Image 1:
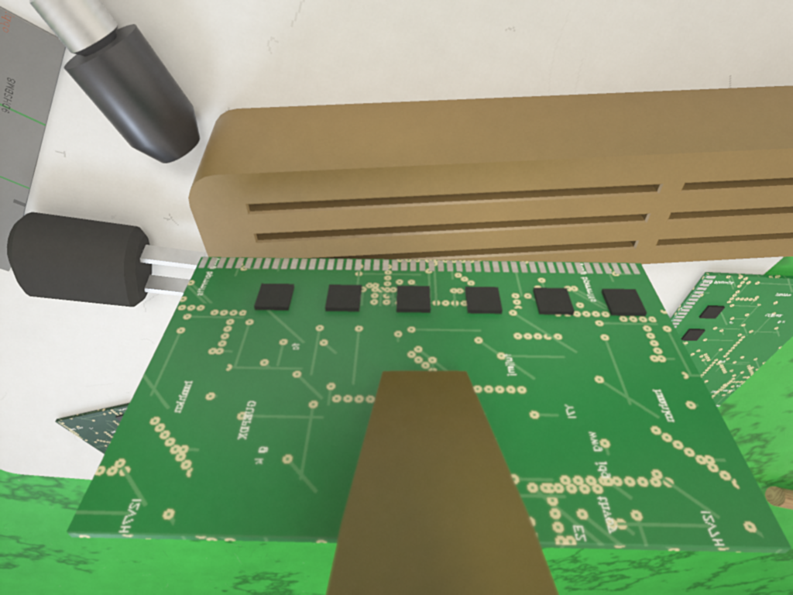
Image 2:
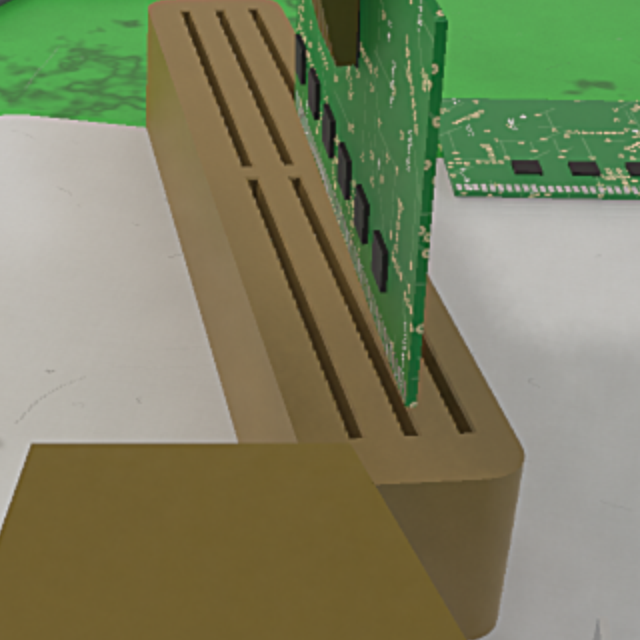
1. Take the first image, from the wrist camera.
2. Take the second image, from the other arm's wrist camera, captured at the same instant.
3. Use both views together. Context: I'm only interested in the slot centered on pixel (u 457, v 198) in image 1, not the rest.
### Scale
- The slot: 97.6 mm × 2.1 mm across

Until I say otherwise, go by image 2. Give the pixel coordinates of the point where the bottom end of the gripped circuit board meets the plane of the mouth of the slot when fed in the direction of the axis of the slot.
(340, 316)
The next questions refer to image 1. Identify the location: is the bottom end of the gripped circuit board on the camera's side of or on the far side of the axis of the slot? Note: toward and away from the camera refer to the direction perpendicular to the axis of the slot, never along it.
far side
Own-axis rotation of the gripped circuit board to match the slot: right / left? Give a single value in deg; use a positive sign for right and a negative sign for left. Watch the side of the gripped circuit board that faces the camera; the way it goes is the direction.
-1
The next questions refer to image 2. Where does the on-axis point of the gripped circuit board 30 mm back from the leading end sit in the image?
(355, 73)
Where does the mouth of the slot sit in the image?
(297, 289)
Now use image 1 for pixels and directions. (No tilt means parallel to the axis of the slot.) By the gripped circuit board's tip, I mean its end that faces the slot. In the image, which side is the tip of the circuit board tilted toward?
Right
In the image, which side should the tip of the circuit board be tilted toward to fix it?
Left
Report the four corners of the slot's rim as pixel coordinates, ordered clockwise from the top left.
(256, 204), (652, 185), (649, 193), (258, 212)
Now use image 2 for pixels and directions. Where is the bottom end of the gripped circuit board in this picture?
(347, 236)
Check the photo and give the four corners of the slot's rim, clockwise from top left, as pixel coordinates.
(249, 182), (259, 181), (360, 429), (347, 430)
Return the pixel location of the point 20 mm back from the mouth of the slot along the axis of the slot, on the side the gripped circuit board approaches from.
(305, 187)
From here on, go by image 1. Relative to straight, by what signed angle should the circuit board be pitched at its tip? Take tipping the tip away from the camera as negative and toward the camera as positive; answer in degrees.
+4°
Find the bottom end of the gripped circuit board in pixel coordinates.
(419, 262)
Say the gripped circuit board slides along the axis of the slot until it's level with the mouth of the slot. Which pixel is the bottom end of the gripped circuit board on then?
(413, 219)
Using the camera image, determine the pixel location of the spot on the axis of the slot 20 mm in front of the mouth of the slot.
(471, 254)
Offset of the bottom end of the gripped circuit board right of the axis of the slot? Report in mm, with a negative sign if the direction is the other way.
-11
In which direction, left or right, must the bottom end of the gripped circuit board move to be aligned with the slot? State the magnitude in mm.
right, 11 mm
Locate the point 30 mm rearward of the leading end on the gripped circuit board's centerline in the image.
(421, 367)
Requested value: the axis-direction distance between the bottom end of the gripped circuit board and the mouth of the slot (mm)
15 mm
